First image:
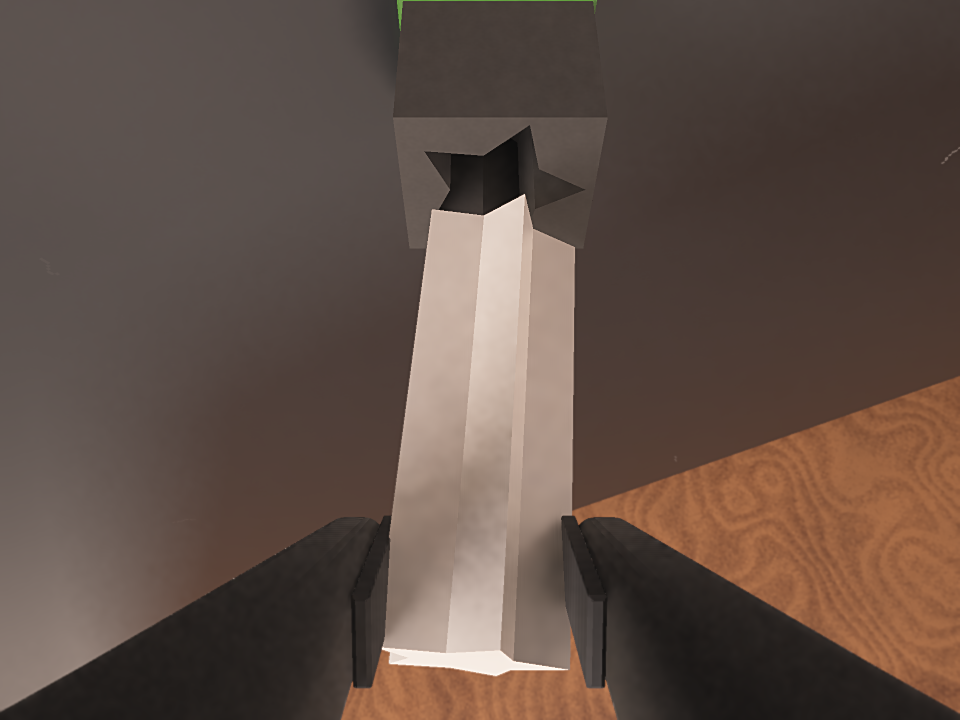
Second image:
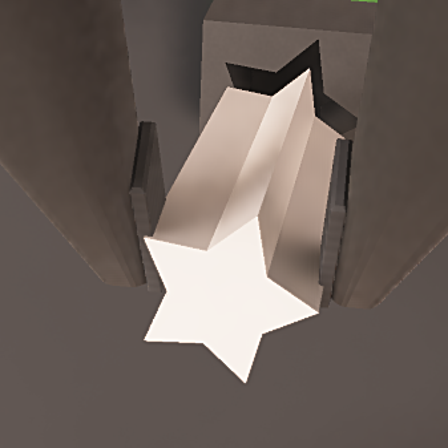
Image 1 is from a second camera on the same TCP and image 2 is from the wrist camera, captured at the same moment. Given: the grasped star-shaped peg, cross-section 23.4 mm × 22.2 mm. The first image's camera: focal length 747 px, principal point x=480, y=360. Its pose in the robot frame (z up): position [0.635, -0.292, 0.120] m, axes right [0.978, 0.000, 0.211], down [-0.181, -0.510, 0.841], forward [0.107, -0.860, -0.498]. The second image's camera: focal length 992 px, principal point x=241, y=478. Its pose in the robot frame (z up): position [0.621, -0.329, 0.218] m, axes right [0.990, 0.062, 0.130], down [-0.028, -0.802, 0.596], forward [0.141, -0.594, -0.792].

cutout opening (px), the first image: x=498, y=189
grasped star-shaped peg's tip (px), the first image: x=497, y=242
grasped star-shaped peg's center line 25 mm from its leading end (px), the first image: x=486, y=383
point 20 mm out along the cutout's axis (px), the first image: x=499, y=287
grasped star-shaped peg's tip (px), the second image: x=281, y=135
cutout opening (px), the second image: x=286, y=116
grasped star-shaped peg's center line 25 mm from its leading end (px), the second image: x=261, y=189
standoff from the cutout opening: 1.13 cm
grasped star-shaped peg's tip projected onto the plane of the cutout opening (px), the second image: x=284, y=116
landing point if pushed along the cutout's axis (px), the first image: x=496, y=189
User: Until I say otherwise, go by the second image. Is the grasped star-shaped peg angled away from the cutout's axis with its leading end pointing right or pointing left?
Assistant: right
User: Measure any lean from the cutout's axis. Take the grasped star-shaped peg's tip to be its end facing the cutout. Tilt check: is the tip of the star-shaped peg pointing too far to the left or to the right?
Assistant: right
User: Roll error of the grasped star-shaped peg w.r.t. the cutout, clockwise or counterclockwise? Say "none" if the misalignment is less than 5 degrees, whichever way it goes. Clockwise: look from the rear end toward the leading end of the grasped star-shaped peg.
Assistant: none
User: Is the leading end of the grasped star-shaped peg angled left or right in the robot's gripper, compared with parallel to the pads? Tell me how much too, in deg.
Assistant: 4 degrees right
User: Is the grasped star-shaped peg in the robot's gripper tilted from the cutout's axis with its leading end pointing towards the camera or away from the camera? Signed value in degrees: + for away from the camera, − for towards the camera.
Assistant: -2
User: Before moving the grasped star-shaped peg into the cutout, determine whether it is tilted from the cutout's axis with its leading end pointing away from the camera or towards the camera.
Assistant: towards
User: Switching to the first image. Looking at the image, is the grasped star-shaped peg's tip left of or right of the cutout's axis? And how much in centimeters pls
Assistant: 0.03 cm left
